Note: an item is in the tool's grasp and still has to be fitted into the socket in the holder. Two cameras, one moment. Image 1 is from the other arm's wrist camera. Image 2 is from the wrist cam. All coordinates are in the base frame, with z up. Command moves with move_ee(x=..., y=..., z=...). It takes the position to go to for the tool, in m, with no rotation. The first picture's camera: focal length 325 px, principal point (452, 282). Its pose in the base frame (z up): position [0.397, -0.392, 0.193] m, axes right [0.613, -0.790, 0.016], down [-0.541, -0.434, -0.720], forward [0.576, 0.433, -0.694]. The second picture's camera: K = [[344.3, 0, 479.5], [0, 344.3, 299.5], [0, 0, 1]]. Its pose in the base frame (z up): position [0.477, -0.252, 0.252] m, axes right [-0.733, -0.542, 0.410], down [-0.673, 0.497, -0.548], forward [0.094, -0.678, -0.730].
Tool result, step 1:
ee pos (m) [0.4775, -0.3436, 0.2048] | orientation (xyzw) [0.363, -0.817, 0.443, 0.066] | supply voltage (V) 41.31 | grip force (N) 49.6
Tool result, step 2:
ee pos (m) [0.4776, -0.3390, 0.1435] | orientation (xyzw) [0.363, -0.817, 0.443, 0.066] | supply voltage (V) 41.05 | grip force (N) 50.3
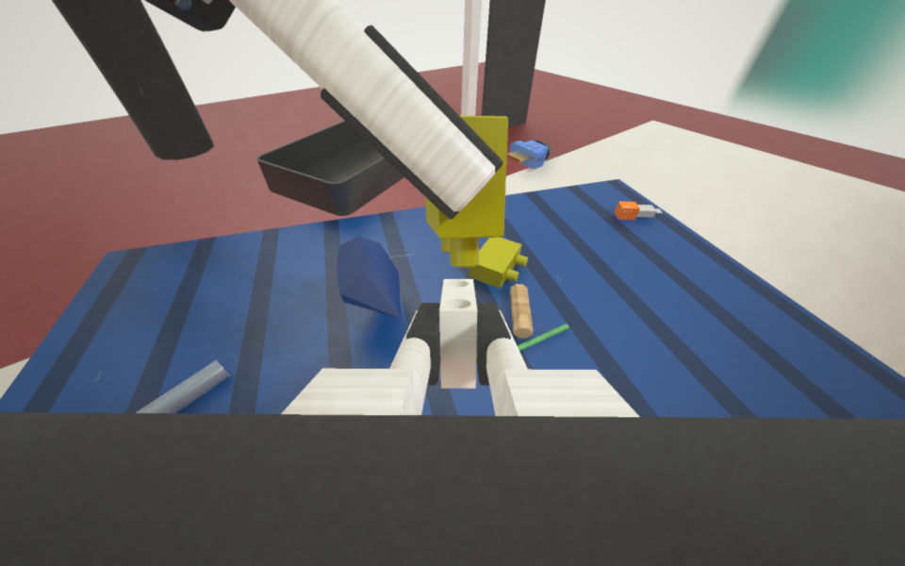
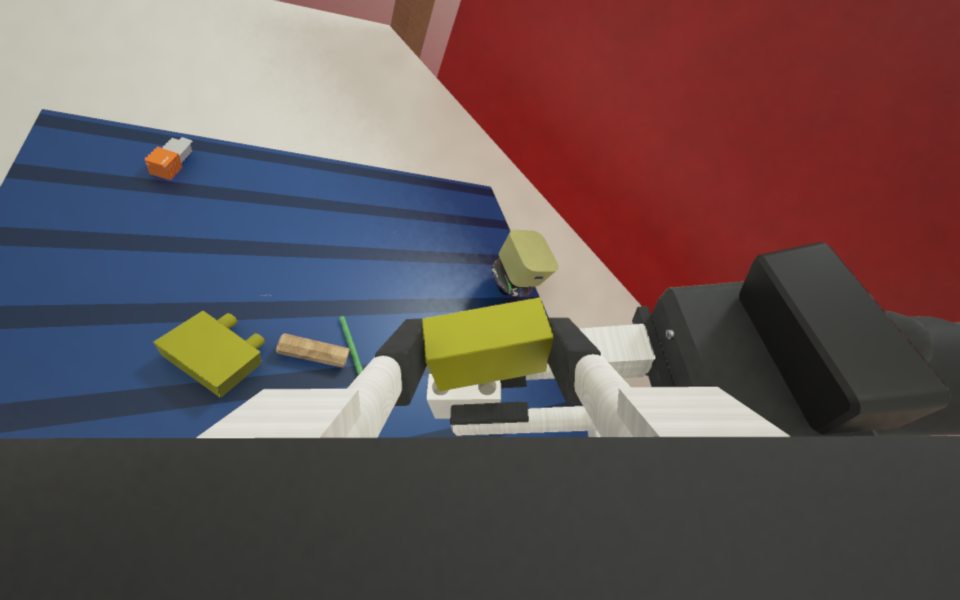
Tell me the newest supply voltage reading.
41.05 V
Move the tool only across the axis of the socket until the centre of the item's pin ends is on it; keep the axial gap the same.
move_ee(x=0.4869, y=-0.3323, z=0.1381)
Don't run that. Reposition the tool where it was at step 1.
move_ee(x=0.4775, y=-0.3436, z=0.2048)
